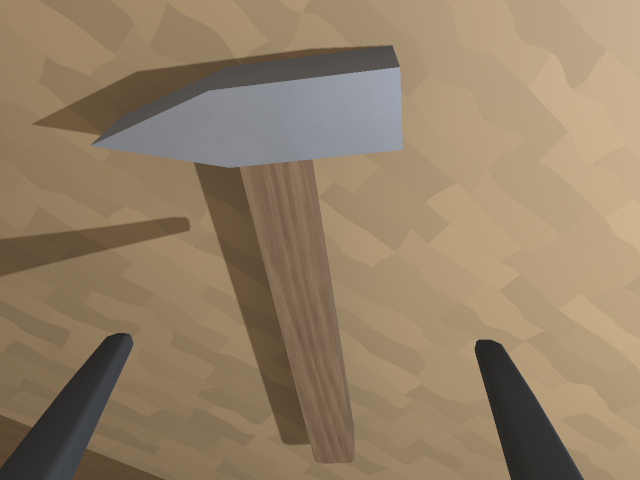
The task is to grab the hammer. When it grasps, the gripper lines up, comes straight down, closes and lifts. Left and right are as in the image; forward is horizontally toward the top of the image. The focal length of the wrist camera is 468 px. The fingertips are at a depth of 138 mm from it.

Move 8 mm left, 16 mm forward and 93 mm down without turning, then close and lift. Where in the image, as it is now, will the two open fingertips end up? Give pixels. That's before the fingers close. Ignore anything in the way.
(182, 154) and (414, 154)

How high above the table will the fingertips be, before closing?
6 mm

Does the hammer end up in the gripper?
Yes.
